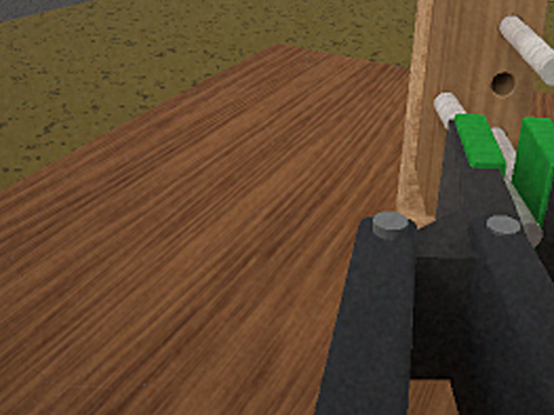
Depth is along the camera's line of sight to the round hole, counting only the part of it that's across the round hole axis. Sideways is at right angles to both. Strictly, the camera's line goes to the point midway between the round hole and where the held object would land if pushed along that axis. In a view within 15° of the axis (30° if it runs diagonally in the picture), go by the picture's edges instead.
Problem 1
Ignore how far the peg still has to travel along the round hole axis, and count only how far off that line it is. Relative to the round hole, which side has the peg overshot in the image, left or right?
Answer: Left
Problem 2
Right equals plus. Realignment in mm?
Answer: 16 mm
